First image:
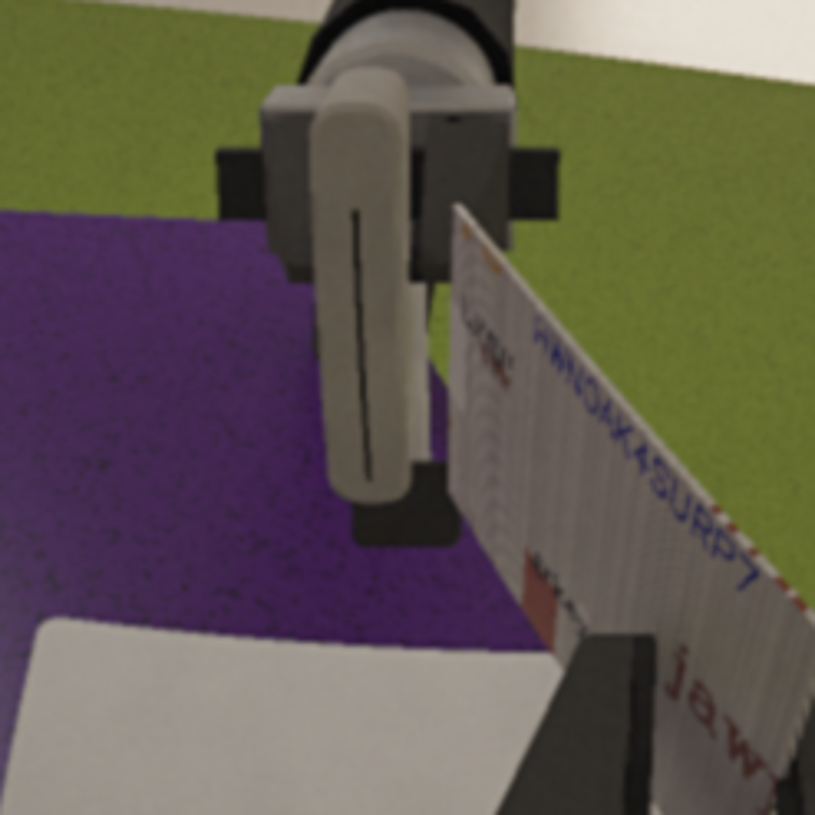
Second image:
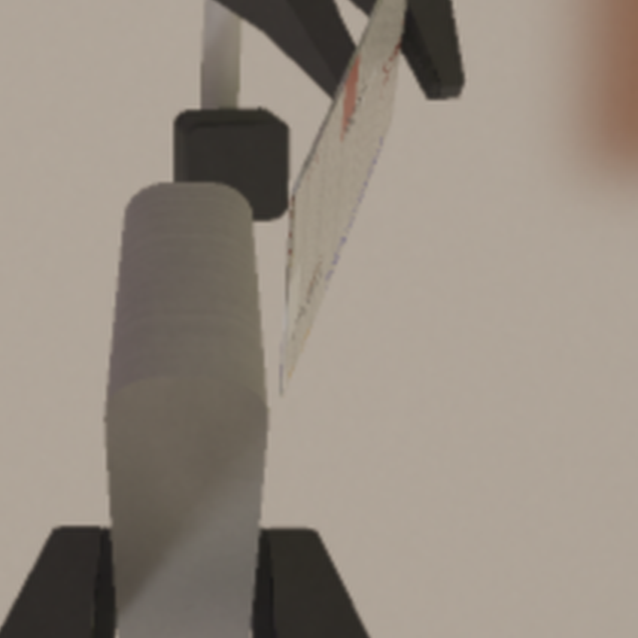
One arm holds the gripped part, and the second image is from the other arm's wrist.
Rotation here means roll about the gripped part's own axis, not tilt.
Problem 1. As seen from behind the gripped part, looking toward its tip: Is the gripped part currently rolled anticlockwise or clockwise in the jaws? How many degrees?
10° clockwise
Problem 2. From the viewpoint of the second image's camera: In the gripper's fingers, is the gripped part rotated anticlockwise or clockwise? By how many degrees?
10° anticlockwise
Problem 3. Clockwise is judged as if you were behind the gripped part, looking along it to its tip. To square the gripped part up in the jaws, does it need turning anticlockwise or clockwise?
Anticlockwise
